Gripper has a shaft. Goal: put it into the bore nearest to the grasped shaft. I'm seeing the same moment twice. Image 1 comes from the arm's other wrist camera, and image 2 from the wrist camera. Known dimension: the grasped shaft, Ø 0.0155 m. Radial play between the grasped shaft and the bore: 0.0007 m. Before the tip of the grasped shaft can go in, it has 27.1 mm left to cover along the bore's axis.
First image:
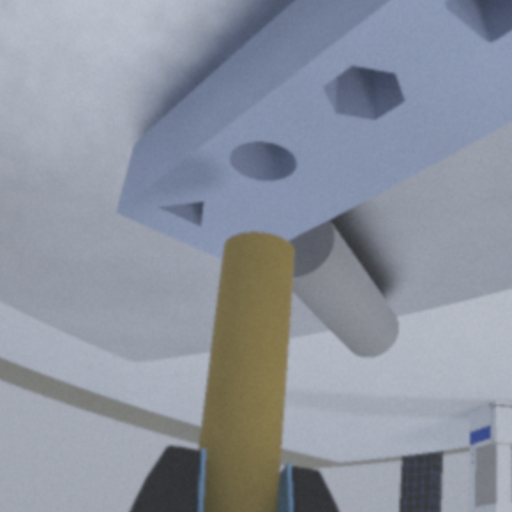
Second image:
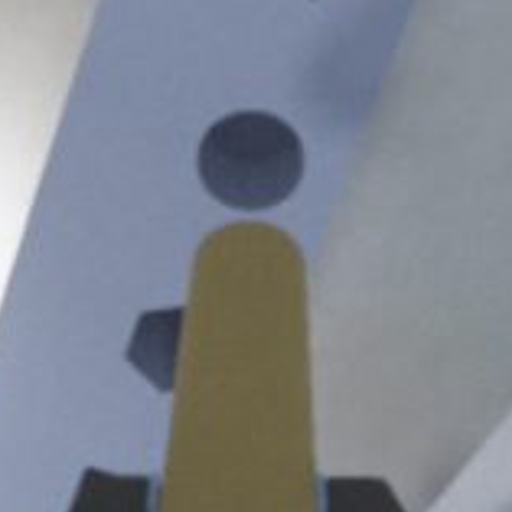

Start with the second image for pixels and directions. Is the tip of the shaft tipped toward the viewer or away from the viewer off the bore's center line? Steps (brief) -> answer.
Tip at (248, 270)
30 mm back along its center line: (243, 395)
If it were straight, that would be at (246, 383)
The difference has a component of 12.0 px away from the viewer
At about 7.47 px/mm, that's 12.0 / 7.47 = 1.6 mm
Its back end leans asin(1.6 / 30) = 3° that way, so its tip points toward the viewer
Answer: Toward
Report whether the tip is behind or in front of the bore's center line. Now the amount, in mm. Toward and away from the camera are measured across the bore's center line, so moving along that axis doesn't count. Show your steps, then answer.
The second image: tip at (248, 270), bore at (250, 161)
The first image: tip at (259, 250), bore at (263, 162)
Let g be the gap along the axis, d the offset away from the second image's camera, and s the offset to the right in the second image
s ≈ -0.1 mm
In the second image it looks 14.8 mm out along the axis: 0.35 g + 0.94 d = 14.8
In the first image it looks 19.1 mm out along the axis: 0.82 g - 0.55 d - 0.15 s = 19.1
Solving: g = 27.1 mm, d = 5.7 mm
Answer: 5.7 mm behind
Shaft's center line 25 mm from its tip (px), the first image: (248, 358)
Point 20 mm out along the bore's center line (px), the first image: (254, 232)
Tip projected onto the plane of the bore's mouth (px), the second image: (249, 195)
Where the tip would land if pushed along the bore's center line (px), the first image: (271, 149)
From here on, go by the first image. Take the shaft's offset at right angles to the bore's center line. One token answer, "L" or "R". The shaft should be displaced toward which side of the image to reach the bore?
L
